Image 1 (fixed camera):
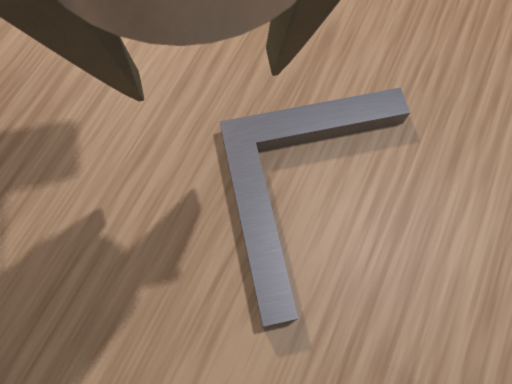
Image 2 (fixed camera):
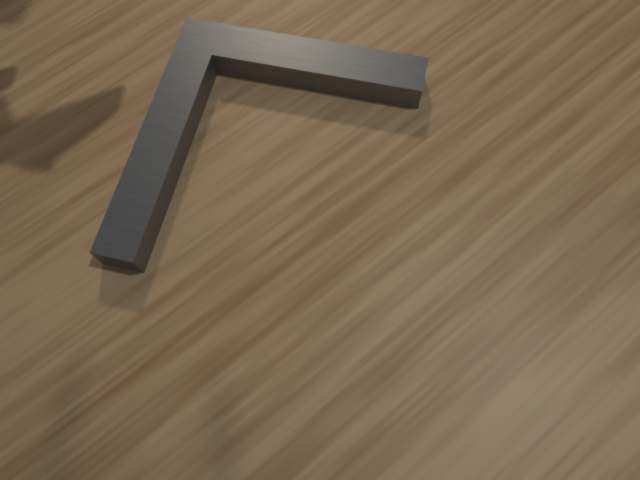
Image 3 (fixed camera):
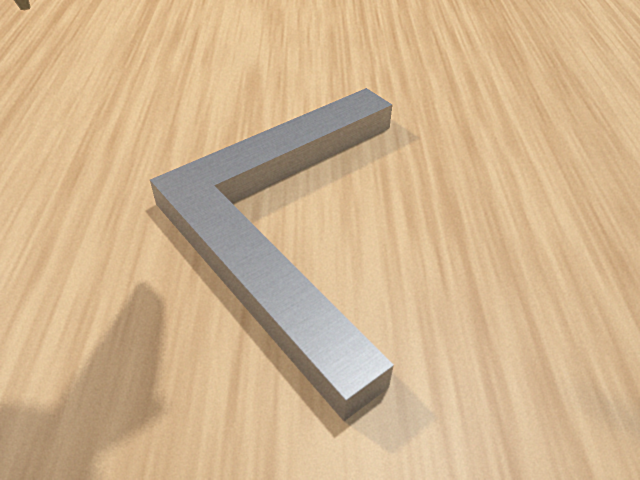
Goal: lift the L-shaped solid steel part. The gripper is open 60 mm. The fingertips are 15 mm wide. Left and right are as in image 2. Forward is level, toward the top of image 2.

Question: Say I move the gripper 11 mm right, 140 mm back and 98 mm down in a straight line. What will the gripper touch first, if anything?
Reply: Nothing
